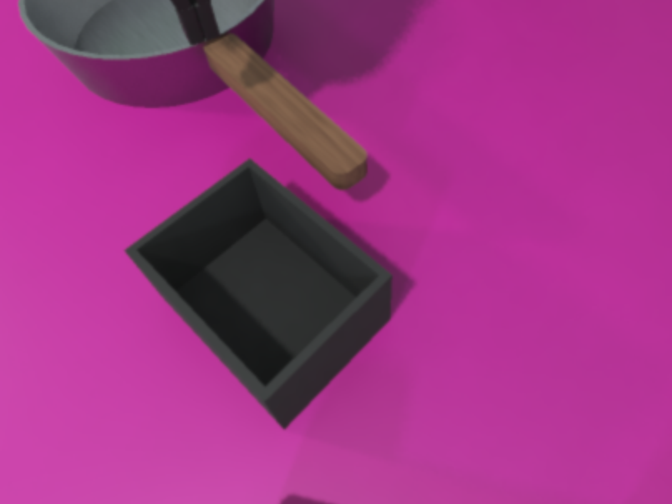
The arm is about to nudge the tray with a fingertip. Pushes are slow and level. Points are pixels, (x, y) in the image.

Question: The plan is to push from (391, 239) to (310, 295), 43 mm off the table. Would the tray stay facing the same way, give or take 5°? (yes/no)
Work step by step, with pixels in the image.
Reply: In the image, it goes mostly left.
The center of mass is at (267, 291). Projected to the push's height, it's at (259, 271).
The push's line passes below the center of mass.
Pushing left, below the center of mass, turns it clockwise.
Answer: no
